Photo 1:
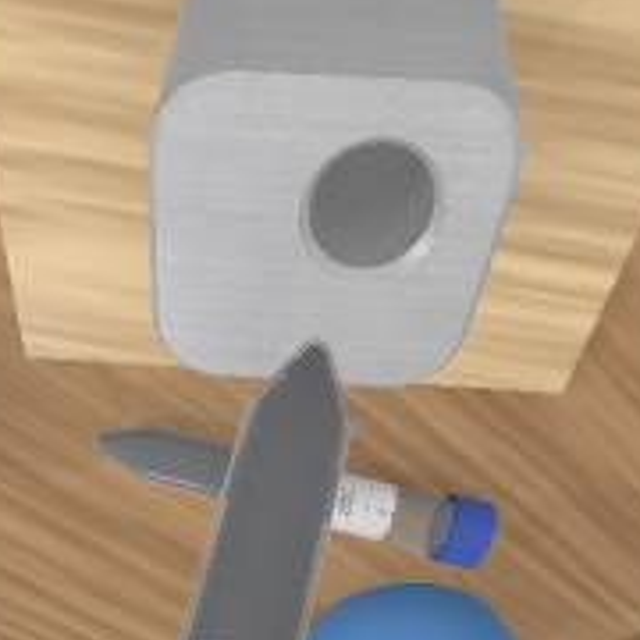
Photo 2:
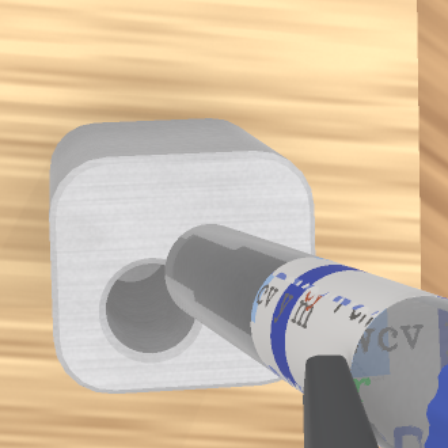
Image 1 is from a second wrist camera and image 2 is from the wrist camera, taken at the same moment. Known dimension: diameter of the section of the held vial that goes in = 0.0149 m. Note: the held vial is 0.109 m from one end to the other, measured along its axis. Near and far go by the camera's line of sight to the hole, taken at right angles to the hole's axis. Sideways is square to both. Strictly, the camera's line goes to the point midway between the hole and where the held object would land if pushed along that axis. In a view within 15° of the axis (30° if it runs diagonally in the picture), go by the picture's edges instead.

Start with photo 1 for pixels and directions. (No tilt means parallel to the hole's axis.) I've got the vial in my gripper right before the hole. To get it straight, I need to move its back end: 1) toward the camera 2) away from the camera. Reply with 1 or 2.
1
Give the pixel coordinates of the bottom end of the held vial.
x=317, y=348
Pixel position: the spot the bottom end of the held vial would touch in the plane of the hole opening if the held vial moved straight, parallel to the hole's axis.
x=319, y=296
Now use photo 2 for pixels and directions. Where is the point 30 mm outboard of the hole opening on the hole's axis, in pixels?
x=171, y=371
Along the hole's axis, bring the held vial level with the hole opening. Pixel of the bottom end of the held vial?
x=178, y=243
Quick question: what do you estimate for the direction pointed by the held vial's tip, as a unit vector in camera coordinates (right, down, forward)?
[-0.21, 0.07, 0.98]
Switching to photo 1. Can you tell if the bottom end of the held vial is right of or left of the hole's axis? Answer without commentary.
left
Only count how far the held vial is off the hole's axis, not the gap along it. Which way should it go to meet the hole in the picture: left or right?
Right
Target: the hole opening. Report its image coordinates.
x=371, y=215
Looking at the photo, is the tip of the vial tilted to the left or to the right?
To the right.
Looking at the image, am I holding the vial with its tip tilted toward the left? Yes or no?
No
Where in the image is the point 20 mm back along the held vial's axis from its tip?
x=289, y=458
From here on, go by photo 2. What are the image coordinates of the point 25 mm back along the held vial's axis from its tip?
x=233, y=282
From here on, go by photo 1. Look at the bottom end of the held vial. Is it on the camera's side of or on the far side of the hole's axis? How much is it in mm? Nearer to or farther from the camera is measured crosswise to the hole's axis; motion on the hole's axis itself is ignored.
11.4 mm to the far side
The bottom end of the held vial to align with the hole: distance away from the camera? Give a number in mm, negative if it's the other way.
-11.4
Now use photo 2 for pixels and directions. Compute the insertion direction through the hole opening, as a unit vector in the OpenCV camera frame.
[-0.07, -0.05, 1.00]
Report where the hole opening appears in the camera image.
x=152, y=310
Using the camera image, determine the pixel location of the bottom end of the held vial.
x=187, y=260
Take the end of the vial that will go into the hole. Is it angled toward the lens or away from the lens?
Away from the lens
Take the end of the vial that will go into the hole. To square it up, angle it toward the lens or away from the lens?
Toward the lens
